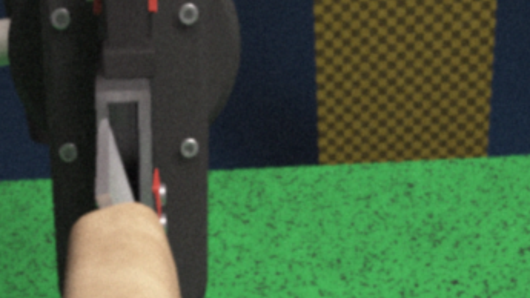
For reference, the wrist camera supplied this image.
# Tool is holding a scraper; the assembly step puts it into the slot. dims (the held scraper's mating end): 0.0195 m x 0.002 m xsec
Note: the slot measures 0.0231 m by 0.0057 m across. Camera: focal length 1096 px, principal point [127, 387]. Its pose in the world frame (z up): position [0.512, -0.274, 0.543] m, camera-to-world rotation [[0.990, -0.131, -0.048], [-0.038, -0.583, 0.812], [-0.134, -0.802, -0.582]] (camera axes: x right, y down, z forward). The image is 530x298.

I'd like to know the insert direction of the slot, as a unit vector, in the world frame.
[0.00, 0.99, -0.16]
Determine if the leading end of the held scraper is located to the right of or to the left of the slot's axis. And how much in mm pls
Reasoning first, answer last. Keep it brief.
Tip at [119, 166], slot at [125, 162]
Gap along the axis ≈ 8.2 mm
Pushed straight in, it lands at [119, 155]
Its miss has a component of 5.9 px to the left
Scale that way ≈ 5.1 px/mm
Offset = 5.9 / 5.1 = 1.2 mm
Final answer: 1.2 mm left
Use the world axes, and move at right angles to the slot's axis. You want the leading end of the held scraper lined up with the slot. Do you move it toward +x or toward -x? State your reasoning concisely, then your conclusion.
Move to the right ≈ 1.2 mm, along [0.99, -0.02, -0.14]
Move toward the bottom of the picture ≈ 1.5 mm, along [-0.14, -0.16, -0.98]
x: 1.2 × 0.99 + 1.5 × -0.14 = 1.0 mm
Final answer: +x
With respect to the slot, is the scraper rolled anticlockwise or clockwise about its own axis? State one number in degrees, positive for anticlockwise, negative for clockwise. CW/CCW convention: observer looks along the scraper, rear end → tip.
16
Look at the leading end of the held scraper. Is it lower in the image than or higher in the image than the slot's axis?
higher
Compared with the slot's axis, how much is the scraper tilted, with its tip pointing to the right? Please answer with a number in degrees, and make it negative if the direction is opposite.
0
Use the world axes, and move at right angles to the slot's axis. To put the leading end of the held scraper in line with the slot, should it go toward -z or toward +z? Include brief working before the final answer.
Move to the right ≈ 1.2 mm, along [0.99, -0.02, -0.14]
Move toward the bottom of the picture ≈ 1.5 mm, along [-0.14, -0.16, -0.98]
z: 1.2 × -0.14 + 1.5 × -0.98 = -1.6 mm
Final answer: -z
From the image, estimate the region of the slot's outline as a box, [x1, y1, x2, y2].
[108, 102, 141, 219]
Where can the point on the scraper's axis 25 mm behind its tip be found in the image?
[121, 205]
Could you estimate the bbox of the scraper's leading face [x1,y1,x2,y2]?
[101, 118, 137, 212]
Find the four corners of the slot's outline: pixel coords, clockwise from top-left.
[108, 104], [138, 102], [141, 218], [113, 219]
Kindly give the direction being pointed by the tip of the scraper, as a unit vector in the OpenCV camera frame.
[-0.02, -0.45, 0.89]
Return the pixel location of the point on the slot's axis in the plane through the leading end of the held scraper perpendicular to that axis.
[125, 174]
